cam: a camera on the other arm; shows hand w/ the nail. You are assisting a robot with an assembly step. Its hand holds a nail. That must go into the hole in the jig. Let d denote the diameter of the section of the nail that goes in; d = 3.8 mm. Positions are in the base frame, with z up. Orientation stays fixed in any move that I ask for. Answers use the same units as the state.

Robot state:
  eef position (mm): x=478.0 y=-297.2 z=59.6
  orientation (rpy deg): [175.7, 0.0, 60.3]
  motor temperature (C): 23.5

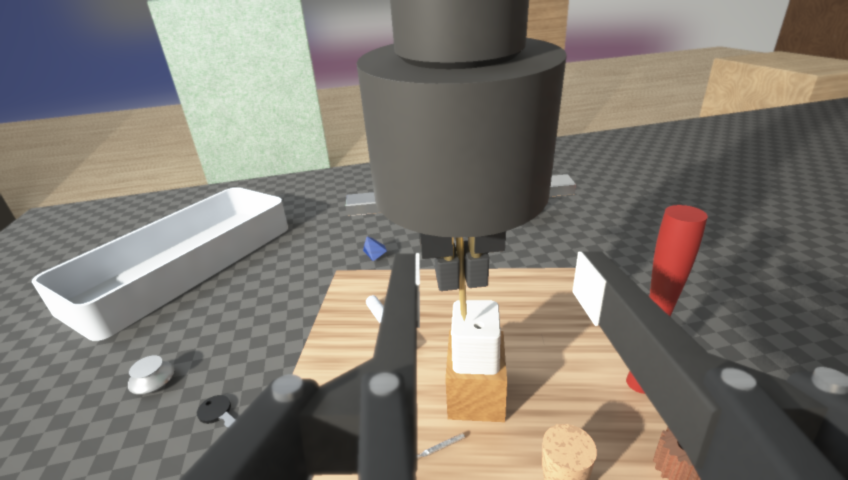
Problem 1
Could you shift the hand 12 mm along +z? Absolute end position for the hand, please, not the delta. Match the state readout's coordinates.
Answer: x=478.0 y=-297.2 z=71.6
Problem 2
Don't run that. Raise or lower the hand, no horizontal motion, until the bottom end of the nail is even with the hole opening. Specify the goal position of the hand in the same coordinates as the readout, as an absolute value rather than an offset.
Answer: x=478.0 y=-297.2 z=55.4
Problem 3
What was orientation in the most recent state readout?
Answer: [175.7, 0.0, 60.3]
